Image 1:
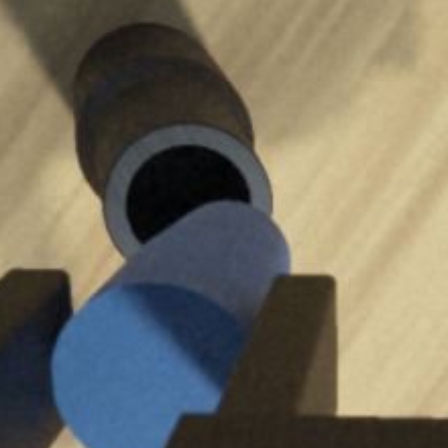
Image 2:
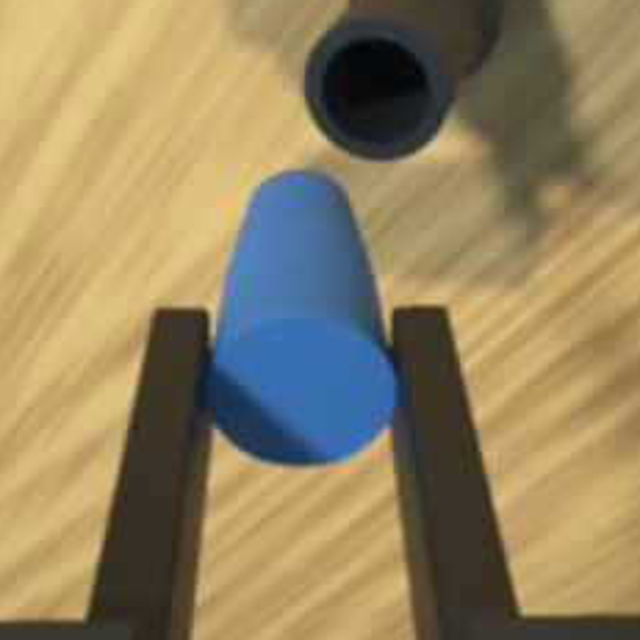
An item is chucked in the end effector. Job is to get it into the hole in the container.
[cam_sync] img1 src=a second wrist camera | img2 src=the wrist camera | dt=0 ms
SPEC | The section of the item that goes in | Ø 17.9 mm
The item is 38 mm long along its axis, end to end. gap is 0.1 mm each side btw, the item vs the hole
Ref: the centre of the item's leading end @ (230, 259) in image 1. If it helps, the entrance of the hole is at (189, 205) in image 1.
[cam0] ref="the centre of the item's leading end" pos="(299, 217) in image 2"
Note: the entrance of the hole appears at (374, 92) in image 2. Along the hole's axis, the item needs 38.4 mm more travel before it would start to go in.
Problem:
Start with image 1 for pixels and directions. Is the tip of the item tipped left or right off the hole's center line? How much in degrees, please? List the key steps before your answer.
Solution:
Tip at (230, 259)
30 mm back along its center line: (176, 352)
If it were straight, that would be at (269, 351)
The difference has a component of 91.2 px left
At about 10.7 px/mm, that's 91.2 / 10.7 = 8.5 mm
Its tail end leans asin(8.5 / 30) = 16° that way, so its tip points right
=> Right, 16 deg
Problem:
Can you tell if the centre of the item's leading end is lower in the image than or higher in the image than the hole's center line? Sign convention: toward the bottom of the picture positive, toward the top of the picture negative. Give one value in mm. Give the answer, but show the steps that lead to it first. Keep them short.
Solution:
Tip at (230, 259), hole at (189, 205)
Gap along the axis ≈ 38.4 mm
Pushed straight in, it lands at (198, 182)
Its miss has a component of 23.1 px toward the top of the picture
Scale that way ≈ 6.73 px/mm
Offset = 23.1 / 6.73 = 3.4 mm
=> -3.4
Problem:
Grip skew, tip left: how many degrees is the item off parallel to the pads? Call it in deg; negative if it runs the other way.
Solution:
0
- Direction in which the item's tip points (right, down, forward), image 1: [0.01, -0.34, 0.94]
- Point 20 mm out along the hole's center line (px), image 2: (344, 140)
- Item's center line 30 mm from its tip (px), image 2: (300, 350)
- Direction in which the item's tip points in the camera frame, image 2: [-0.01, -0.54, 0.84]
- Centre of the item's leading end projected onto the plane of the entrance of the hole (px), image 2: (365, 112)
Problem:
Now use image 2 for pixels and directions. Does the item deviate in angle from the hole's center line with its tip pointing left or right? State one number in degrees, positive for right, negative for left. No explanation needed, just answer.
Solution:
-17
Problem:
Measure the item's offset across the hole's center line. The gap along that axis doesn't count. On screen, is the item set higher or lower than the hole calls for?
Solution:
lower
